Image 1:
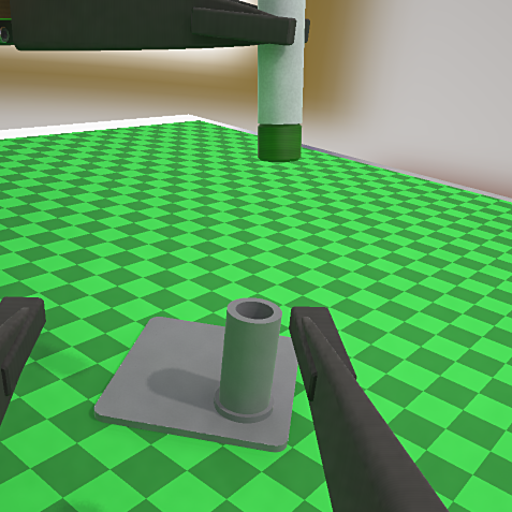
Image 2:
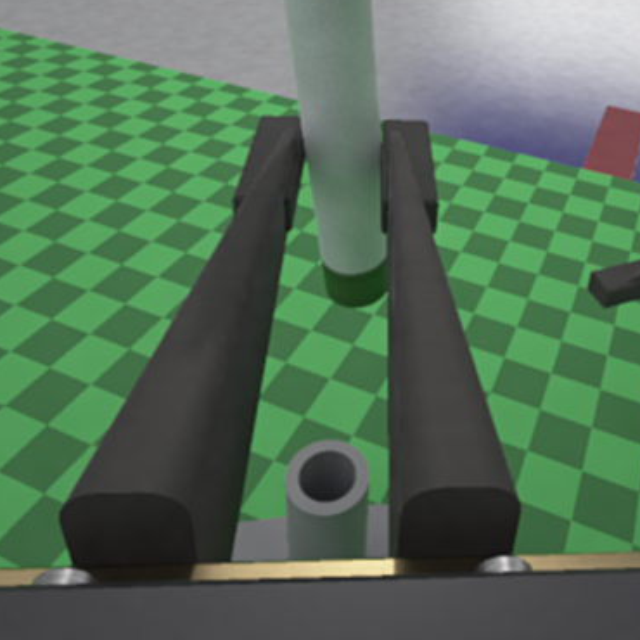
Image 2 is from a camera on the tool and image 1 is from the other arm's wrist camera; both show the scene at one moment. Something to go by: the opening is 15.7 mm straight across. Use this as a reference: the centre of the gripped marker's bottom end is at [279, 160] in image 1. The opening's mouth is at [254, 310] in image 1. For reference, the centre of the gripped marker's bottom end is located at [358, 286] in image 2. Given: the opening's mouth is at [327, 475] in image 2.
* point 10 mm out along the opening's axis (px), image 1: [257, 288]
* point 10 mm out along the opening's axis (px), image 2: [327, 451]
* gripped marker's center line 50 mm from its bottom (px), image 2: [339, 107]
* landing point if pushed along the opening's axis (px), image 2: [353, 462]
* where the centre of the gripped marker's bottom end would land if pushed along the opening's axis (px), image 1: [259, 319]
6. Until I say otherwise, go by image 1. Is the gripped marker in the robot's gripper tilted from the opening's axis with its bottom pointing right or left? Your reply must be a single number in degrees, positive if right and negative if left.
6.4
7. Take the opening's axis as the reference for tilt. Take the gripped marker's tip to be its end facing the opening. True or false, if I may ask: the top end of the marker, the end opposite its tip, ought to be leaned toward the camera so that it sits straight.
True
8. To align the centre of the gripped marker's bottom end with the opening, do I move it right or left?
left
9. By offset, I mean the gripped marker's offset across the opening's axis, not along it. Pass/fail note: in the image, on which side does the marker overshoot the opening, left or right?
Right
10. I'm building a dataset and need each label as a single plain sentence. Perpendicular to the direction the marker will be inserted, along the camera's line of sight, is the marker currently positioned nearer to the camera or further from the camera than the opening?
It is positioned nearer to the camera.
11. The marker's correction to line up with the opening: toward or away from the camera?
Away
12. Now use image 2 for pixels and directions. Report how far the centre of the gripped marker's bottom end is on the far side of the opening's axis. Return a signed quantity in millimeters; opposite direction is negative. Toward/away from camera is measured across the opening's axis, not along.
3.5
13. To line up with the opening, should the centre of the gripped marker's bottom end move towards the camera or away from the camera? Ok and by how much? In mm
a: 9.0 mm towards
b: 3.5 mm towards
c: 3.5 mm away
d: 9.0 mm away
b
